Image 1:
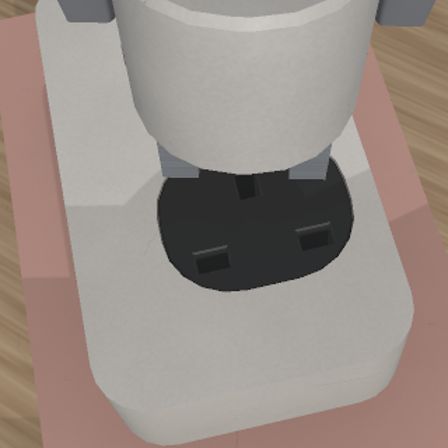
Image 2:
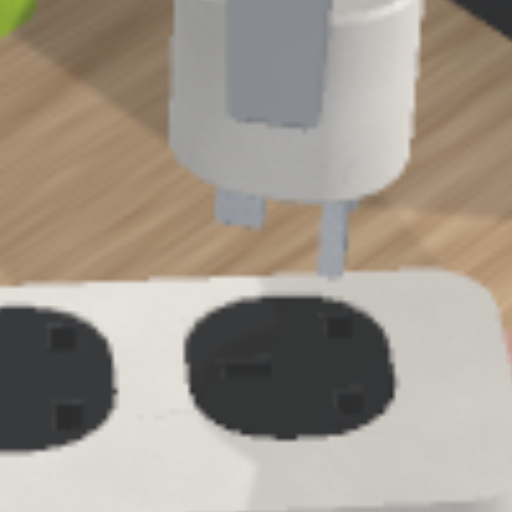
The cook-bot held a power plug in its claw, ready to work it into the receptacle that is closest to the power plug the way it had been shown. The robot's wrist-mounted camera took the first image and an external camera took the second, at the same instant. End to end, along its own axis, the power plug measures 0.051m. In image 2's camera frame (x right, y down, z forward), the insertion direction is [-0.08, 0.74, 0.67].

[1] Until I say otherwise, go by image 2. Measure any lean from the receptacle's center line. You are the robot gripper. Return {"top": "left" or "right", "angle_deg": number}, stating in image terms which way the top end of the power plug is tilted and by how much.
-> {"top": "right", "angle_deg": 3}
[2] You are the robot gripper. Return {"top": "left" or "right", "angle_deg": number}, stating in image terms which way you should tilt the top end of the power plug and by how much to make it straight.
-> {"top": "left", "angle_deg": 3}
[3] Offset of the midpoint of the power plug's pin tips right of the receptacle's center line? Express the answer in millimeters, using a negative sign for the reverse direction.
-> -1.1
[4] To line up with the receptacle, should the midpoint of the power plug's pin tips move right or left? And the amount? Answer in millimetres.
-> right, 1.1 mm
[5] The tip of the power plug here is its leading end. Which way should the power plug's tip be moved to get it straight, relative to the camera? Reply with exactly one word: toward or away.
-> away
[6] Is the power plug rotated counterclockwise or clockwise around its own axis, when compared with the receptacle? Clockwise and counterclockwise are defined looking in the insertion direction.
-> clockwise
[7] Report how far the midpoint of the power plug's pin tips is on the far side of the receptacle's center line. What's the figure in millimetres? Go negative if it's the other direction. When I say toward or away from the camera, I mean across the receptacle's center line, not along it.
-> -0.1
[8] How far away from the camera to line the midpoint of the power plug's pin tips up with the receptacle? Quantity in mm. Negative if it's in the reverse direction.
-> 0.1
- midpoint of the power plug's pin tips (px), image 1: (244, 123)
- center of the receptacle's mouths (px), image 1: (254, 209)
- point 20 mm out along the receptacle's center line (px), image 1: (249, 157)
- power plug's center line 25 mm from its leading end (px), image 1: (245, 31)
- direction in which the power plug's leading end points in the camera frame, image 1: [0.00, 0.35, 0.94]
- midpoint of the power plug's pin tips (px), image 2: (284, 227)
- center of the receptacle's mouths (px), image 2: (289, 365)
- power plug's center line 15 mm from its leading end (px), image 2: (289, 150)
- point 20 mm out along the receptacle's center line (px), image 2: (290, 271)
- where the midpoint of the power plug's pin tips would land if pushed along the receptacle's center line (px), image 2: (283, 365)
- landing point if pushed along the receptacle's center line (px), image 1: (252, 205)
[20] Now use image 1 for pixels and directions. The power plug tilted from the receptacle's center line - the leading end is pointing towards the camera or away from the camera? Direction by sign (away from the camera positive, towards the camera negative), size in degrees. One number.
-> 3
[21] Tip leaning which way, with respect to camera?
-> Away from the camera.
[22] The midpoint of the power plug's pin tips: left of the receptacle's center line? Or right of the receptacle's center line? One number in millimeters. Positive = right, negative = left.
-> -0.2
